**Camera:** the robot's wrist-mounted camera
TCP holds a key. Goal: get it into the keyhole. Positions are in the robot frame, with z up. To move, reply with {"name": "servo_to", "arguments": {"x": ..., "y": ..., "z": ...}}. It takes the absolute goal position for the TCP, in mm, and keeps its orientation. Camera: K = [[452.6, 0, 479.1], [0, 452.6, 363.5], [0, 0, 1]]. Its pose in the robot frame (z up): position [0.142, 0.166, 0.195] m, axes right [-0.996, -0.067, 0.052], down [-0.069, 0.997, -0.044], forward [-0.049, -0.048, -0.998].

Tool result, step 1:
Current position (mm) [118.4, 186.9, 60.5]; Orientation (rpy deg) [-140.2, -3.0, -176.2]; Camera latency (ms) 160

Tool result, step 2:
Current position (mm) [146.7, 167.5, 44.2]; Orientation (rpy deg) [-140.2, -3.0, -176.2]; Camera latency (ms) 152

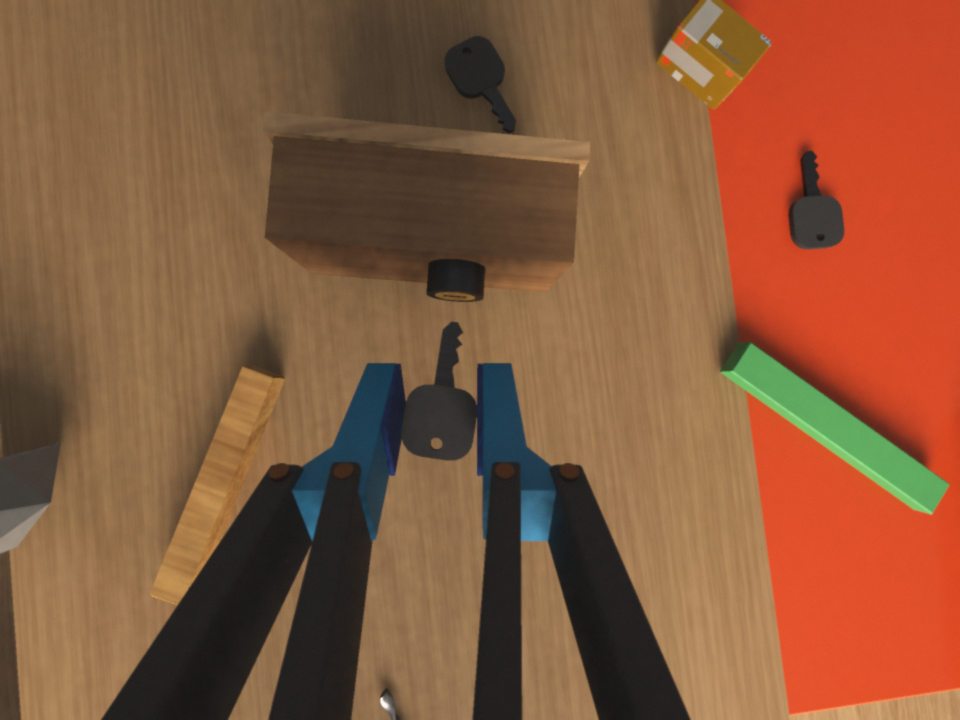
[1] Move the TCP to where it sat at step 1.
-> {"name": "servo_to", "arguments": {"x": 118.4, "y": 186.9, "z": 60.5}}
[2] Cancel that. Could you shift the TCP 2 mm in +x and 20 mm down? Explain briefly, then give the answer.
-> Now at [146.7, 167.5, 44.2]
Move by [2.0, 0.0, -20.0]
x: 146.7 + 2.0 = 148.7
y: 167.5 + 0.0 = 167.5
z: 44.2 - 20.0 = 24.2
Answer: {"name": "servo_to", "arguments": {"x": 148.7, "y": 167.5, "z": 24.2}}
